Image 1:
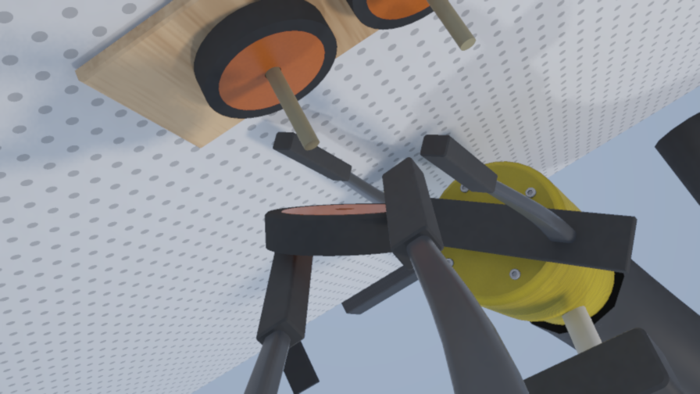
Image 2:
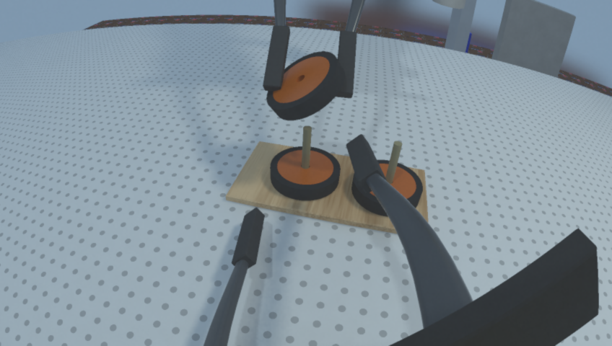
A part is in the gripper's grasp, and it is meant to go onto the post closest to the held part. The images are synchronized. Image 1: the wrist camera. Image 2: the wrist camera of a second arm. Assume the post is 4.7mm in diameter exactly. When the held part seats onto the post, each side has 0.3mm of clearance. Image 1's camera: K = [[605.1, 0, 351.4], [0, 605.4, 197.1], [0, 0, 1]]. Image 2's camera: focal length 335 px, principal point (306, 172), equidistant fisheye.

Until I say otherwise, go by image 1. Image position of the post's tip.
(312, 145)
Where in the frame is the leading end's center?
(344, 208)
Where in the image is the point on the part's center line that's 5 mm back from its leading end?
(345, 228)
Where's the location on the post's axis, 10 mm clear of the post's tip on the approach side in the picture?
(327, 174)
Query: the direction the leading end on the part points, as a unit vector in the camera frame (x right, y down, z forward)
[-0.03, -1.00, -0.06]
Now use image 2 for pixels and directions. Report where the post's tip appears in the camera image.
(307, 127)
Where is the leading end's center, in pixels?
(309, 91)
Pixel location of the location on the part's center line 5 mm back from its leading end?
(304, 84)
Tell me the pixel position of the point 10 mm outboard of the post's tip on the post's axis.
(308, 111)
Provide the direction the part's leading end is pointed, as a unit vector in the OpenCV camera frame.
[0.52, 0.55, 0.65]
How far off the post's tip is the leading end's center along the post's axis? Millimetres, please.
21.4 mm
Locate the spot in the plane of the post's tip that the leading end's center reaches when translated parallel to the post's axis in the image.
(307, 126)
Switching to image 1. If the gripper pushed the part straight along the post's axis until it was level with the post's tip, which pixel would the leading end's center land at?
(309, 143)
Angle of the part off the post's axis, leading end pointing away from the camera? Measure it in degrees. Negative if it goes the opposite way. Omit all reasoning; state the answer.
-24
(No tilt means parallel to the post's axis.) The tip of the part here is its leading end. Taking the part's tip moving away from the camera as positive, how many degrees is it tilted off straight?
-24°
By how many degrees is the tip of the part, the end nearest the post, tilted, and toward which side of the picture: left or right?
27° to the right
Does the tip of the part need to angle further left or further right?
Further left
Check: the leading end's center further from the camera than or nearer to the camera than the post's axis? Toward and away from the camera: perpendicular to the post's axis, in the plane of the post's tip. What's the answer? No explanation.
Nearer
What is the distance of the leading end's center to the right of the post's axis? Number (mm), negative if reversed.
-0.4
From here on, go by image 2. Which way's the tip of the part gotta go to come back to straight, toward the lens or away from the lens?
Toward
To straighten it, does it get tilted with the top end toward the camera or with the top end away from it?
Top away
